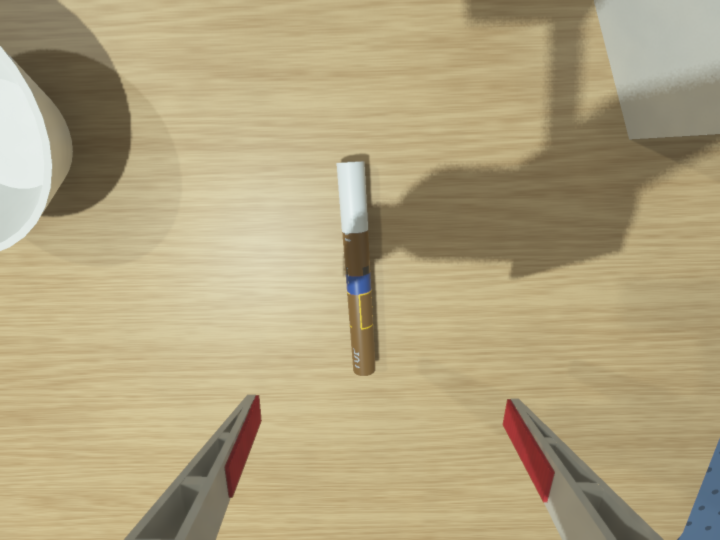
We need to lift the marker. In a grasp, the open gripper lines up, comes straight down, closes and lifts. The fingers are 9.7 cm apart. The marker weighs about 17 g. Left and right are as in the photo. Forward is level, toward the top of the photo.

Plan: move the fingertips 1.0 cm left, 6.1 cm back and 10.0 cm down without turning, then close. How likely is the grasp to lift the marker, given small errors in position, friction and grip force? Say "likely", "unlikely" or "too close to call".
unlikely

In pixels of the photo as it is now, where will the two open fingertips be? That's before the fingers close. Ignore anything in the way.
(293, 381) and (426, 383)

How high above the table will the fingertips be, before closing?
0.4 cm

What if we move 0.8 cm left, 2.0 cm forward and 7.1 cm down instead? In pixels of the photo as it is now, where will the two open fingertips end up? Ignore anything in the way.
(277, 293) and (446, 296)

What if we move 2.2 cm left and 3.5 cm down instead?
(237, 358) and (432, 361)

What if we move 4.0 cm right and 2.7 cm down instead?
(360, 367) and (565, 370)
